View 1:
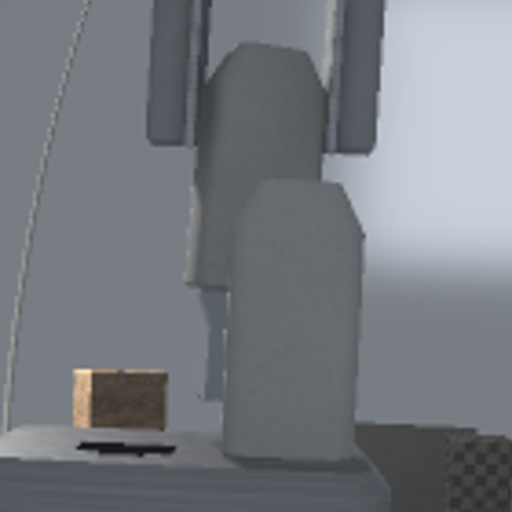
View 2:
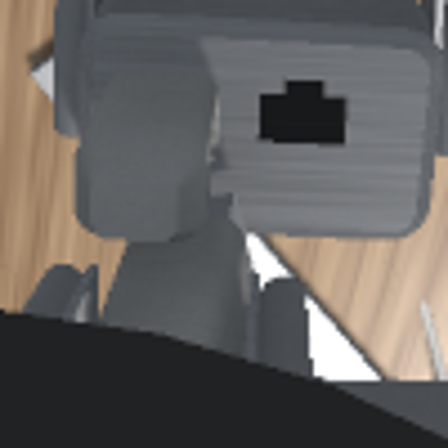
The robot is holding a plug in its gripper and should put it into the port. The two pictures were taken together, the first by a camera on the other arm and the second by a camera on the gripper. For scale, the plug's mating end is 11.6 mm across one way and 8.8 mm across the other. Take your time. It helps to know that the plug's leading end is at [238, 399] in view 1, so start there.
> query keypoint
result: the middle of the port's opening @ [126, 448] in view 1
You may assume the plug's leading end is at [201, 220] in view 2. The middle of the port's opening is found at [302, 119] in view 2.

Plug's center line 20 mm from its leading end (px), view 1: [250, 255]
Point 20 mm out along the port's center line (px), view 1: [131, 288]
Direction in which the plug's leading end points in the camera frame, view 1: [-0.09, 0.99, 0.12]
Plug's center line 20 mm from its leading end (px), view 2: [186, 283]
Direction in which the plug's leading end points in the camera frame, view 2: [-0.03, -0.29, 0.96]
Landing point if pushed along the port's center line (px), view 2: [204, 205]
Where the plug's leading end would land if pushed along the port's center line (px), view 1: [237, 437]
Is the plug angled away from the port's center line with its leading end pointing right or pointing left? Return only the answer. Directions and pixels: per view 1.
Left
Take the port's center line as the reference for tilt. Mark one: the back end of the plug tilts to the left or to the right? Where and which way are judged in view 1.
right
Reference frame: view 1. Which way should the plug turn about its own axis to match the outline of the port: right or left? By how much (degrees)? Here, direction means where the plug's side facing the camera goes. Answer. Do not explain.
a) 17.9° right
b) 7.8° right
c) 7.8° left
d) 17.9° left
d
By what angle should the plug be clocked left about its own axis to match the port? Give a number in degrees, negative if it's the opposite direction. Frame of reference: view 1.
17.9
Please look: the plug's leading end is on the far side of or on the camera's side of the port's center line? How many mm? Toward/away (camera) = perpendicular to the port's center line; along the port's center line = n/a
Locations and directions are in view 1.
13.2 mm to the far side
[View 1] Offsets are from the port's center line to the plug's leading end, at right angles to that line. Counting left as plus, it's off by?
-14.6 mm
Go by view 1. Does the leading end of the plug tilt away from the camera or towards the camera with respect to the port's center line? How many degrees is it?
1.3° away
